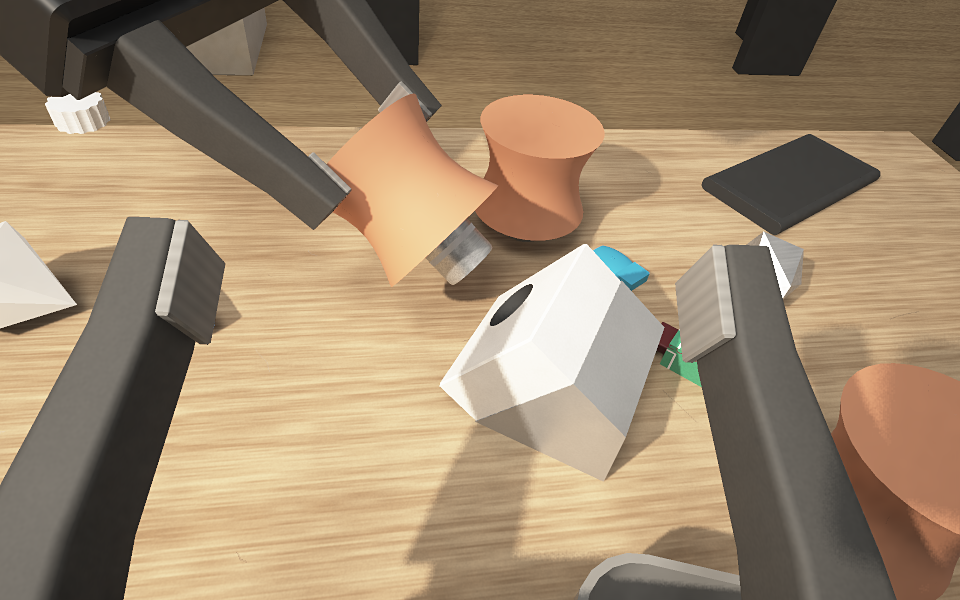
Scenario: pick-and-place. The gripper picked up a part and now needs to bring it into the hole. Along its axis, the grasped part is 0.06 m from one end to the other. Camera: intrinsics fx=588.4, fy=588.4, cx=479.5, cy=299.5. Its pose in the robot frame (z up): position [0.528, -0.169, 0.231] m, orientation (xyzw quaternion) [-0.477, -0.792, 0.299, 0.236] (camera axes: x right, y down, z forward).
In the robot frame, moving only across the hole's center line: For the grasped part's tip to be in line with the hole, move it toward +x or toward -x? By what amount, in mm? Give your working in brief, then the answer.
Move to the right ≈ 0.3 mm, along [-0.72, 0.39, 0.57]
Move away from the viewer ≈ -4.3 mm, along [-0.70, -0.41, -0.59]
x: 0.3 × -0.72 + -4.3 × -0.7 = 2.8 mm
Final answer: +x, 2.8 mm
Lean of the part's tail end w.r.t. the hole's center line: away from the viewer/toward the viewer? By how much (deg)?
Away, 3°
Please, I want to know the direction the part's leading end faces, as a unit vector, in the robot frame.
[0.05, 0.84, -0.54]
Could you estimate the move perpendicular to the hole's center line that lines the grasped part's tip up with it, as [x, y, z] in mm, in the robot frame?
[2.8, 1.9, 2.7]
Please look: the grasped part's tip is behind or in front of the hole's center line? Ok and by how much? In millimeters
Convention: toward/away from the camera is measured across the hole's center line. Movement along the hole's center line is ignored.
Behind, 4.3 mm
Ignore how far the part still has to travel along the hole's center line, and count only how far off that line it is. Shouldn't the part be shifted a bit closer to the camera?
Yes
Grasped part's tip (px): (472, 266)
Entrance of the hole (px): (511, 304)
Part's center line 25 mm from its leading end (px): (427, 218)
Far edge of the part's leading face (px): (470, 264)
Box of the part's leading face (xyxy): [452, 247, 492, 285]
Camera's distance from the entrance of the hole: 22.8 cm
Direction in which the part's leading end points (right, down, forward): [0.68, 0.72, 0.15]
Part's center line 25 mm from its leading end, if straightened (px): (427, 219)
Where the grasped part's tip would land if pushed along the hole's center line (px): (508, 303)
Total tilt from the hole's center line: 3°
